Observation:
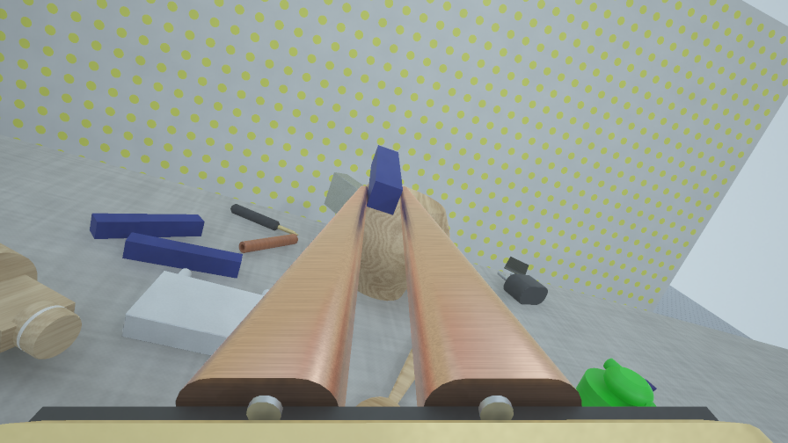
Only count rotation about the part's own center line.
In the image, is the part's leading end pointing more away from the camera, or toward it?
Away
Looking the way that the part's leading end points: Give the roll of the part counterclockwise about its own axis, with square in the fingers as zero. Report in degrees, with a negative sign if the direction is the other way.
-18.8
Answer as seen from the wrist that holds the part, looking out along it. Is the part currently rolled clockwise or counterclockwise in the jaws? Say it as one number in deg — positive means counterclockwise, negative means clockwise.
-18.8
